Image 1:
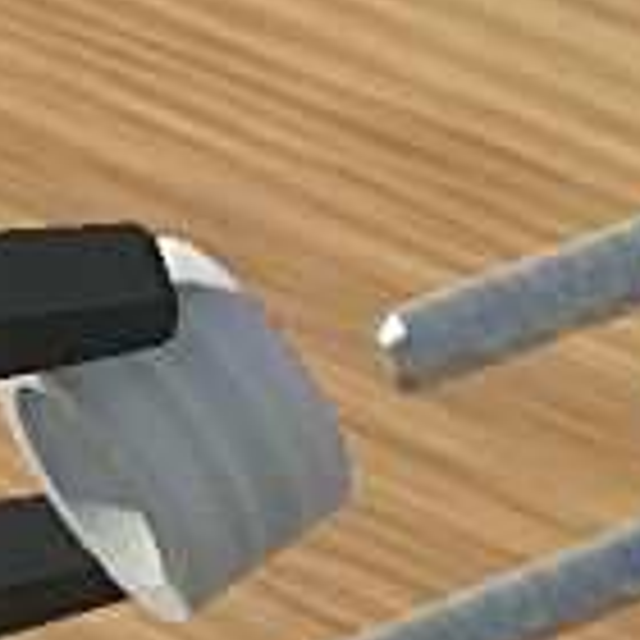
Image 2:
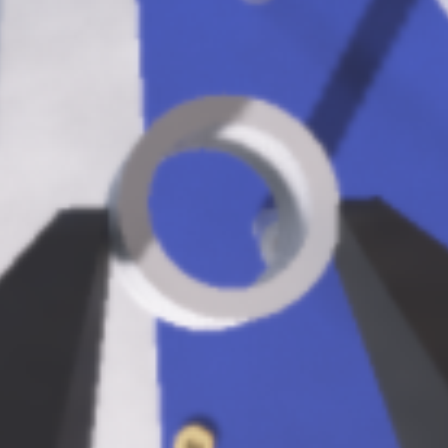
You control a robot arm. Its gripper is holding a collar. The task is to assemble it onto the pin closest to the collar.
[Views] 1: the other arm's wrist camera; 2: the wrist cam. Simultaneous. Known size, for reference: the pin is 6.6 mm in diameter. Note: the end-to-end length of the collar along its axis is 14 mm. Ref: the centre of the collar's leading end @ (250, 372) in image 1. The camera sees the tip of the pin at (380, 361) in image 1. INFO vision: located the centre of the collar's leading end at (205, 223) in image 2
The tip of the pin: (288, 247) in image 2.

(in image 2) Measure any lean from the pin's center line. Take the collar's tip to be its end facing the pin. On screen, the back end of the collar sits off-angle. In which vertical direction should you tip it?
Down

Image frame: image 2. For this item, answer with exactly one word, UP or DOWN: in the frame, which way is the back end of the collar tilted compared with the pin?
UP

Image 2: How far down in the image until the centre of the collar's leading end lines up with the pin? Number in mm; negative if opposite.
3

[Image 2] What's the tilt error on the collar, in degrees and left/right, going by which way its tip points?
11° left

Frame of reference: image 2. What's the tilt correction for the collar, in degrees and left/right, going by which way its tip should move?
11° right

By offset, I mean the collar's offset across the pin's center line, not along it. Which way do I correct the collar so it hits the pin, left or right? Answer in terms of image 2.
right
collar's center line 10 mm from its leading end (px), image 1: (135, 452)
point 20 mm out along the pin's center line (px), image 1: (140, 451)
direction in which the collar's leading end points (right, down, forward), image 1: [0.80, -0.54, 0.26]
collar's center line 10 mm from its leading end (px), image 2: (222, 210)
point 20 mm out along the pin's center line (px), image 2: (296, 256)
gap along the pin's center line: 14 mm
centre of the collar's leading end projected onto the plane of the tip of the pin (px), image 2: (207, 219)
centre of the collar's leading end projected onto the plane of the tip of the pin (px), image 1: (423, 307)

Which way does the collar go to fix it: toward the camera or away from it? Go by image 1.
Away from the camera, 10 mm.

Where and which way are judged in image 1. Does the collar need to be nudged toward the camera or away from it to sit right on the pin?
Away from it
